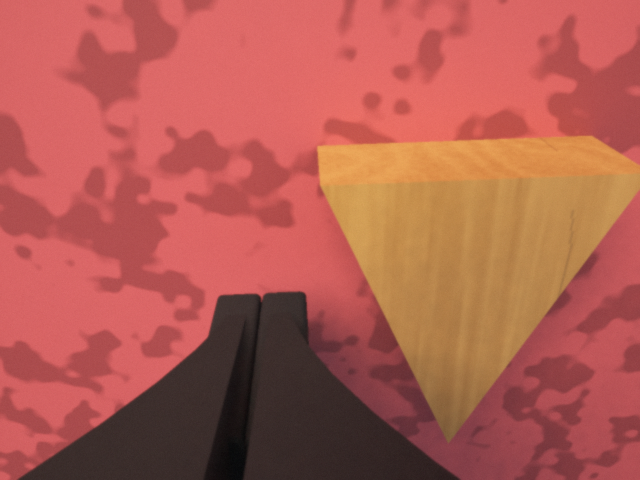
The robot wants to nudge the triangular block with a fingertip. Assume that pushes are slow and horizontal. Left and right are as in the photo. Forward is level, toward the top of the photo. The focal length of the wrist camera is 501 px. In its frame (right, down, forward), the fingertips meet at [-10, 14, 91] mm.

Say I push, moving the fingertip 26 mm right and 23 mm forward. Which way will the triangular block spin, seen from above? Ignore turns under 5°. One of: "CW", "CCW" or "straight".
CW
